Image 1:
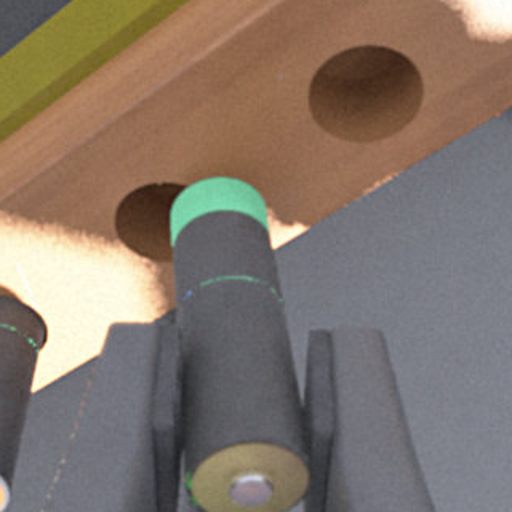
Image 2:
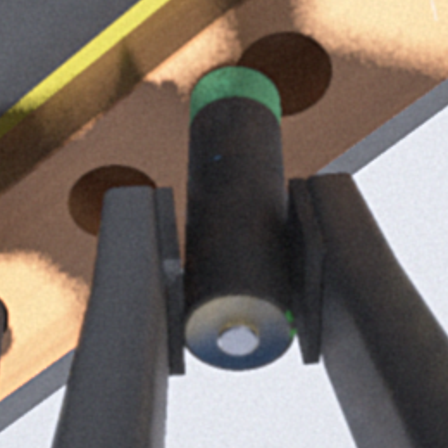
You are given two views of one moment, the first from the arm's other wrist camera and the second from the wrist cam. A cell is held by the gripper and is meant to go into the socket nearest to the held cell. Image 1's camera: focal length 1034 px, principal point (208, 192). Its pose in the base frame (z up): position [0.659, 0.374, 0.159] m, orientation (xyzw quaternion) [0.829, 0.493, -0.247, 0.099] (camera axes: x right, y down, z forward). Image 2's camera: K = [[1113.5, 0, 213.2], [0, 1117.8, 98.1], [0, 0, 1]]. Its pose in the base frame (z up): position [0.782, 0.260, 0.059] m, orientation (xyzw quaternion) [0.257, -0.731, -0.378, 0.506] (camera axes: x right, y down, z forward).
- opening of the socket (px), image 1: (166, 223)
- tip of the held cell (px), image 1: (218, 214)
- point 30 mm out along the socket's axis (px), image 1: (152, 369)
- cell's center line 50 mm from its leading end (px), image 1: (250, 483)
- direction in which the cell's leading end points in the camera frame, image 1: [-0.06, -0.58, 0.81]
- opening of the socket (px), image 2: (283, 75)
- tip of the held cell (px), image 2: (234, 102)
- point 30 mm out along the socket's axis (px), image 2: (312, 187)
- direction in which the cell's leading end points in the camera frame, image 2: [0.01, -0.57, 0.82]
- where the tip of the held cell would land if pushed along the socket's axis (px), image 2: (233, 96)
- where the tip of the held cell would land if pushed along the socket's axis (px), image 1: (218, 206)
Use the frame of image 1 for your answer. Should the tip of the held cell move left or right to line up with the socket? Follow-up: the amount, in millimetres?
left, 8 mm
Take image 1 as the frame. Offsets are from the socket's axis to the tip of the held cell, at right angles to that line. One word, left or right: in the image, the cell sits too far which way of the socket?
right
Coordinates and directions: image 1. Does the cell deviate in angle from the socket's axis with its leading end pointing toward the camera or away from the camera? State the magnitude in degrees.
away, 3°
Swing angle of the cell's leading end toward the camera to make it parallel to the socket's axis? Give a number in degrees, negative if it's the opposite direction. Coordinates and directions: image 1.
+3
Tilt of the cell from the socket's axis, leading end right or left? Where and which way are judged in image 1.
left
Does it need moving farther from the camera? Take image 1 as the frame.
Yes.
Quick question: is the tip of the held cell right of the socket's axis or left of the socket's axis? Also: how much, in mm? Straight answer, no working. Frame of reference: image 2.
left, 9 mm
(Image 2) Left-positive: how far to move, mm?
-9 mm
